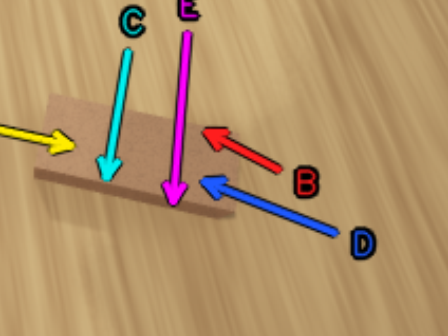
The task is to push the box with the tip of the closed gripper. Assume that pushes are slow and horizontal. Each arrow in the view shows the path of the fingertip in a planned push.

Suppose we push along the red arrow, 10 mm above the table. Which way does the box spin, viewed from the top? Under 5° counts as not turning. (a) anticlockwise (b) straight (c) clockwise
a
